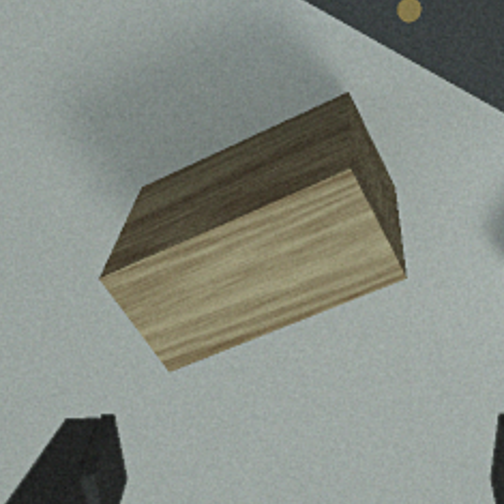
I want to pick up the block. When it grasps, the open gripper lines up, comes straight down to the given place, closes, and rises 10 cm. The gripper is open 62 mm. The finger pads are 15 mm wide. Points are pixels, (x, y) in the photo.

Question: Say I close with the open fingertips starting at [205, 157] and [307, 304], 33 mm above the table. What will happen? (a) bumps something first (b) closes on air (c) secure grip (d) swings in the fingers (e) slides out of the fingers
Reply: c
